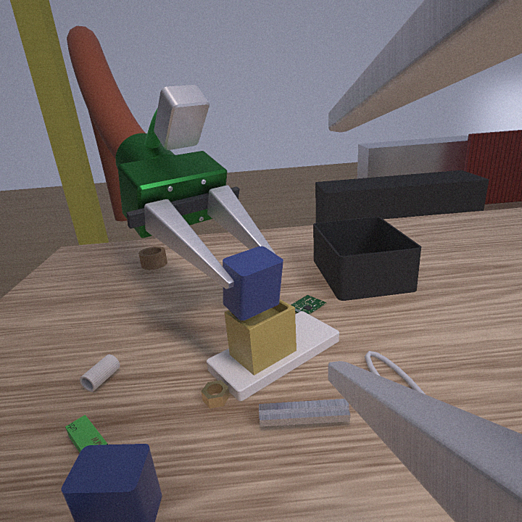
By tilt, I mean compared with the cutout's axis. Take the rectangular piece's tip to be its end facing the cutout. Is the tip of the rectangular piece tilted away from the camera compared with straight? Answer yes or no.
yes
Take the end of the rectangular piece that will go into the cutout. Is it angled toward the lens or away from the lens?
Away from the lens
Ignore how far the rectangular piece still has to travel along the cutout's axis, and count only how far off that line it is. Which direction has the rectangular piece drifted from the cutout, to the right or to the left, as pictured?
It has drifted to the left.
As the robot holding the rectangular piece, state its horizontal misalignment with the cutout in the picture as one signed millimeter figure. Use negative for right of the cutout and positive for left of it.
+6.5 mm
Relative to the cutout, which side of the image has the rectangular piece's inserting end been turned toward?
Left
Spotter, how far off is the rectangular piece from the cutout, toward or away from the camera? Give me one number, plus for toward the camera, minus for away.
+5.2 mm
